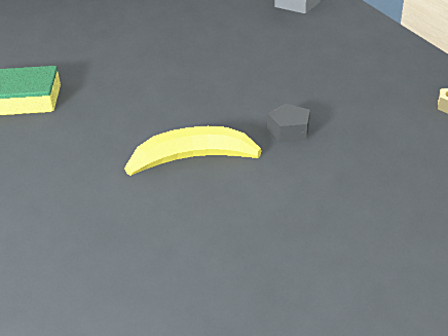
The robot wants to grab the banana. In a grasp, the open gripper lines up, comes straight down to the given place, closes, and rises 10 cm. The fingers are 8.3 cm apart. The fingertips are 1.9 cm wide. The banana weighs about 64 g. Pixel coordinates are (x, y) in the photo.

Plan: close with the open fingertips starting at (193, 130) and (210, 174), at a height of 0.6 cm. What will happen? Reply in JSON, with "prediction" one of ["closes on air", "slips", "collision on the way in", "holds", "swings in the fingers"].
{"prediction": "holds"}
